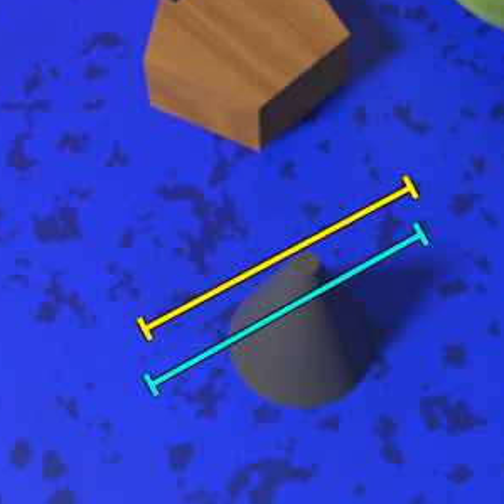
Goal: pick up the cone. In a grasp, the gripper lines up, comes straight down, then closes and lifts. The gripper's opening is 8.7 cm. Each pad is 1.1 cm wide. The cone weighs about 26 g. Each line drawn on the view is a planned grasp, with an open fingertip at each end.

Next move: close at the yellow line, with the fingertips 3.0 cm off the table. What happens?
It slips out as the fingers close.
